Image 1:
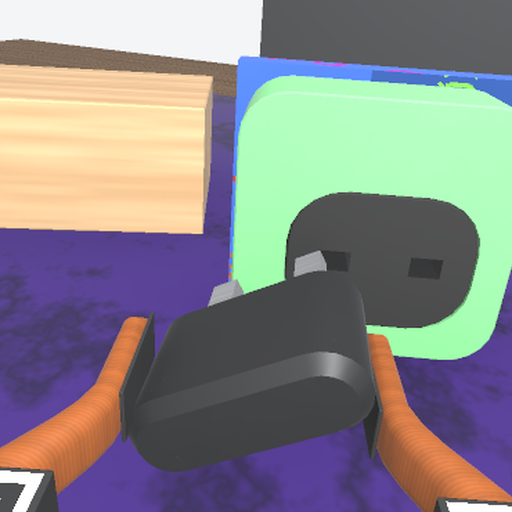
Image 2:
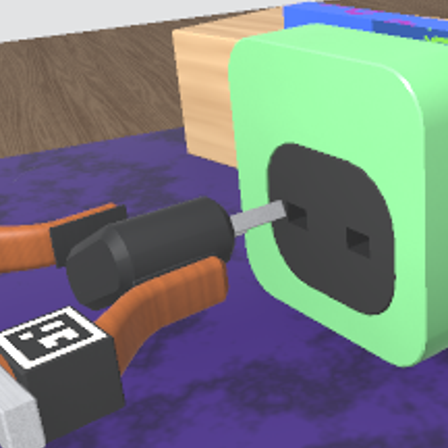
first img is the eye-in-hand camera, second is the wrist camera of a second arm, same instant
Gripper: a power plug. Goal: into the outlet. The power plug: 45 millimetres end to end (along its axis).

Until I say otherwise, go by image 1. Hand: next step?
Tilt the power plug's rear end 2° right, pivoting on its tip. Roll it 28° clockwise, as seen from its rear end. Move the power plug 26.8 mm right. Then guide it straight in.
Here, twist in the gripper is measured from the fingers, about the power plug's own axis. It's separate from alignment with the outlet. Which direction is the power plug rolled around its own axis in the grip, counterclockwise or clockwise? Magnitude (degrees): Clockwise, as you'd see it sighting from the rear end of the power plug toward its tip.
counterclockwise, 28°
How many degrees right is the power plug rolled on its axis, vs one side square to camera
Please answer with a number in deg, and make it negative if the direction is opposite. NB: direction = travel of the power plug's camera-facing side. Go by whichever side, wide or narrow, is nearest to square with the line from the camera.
-33
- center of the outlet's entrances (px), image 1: [379, 264]
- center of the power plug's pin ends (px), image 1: [269, 274]
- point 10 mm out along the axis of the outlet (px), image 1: [386, 288]
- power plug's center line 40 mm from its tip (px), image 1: [247, 401]
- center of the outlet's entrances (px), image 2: [326, 228]
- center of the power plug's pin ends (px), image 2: [259, 218]
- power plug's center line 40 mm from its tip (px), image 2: [112, 267]
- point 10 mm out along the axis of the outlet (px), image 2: [291, 242]
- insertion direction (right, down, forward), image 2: [0.78, -0.31, 0.55]
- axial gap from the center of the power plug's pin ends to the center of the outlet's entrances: 0.7 mm
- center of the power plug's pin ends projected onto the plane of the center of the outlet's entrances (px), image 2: [261, 217]
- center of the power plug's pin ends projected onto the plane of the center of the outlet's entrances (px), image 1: [269, 273]
